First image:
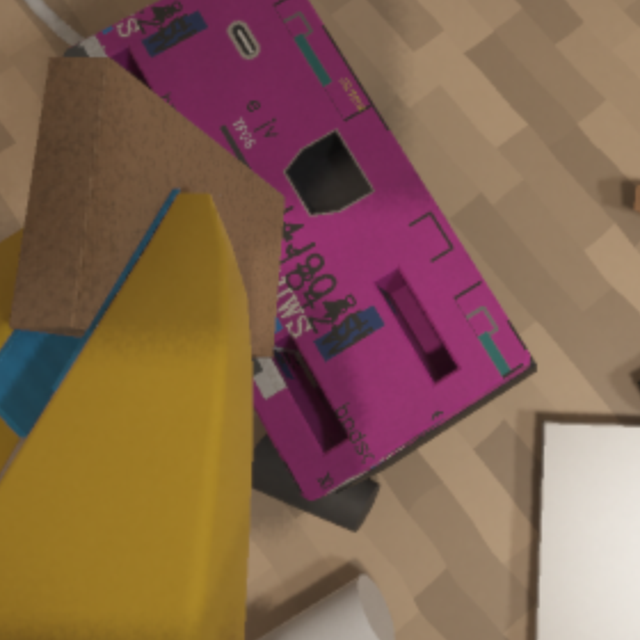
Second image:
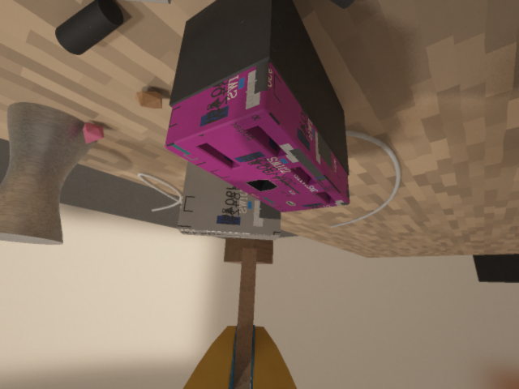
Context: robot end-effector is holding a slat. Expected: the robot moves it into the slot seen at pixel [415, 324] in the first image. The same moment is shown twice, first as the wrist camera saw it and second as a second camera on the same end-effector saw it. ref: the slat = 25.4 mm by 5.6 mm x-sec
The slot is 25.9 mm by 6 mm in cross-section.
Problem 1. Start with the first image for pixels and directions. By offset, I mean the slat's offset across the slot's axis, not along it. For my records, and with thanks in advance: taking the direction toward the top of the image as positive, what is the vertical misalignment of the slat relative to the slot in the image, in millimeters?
+3.4 mm
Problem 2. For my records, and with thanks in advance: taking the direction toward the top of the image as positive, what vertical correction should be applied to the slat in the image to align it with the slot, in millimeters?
-3.4 mm
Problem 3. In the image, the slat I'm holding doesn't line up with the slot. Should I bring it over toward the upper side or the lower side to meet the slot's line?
lower
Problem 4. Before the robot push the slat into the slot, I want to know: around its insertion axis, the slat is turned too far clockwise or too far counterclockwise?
Too far clockwise
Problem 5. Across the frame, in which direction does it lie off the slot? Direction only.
left
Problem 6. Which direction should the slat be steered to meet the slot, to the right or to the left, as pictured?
It should be steered to the right.
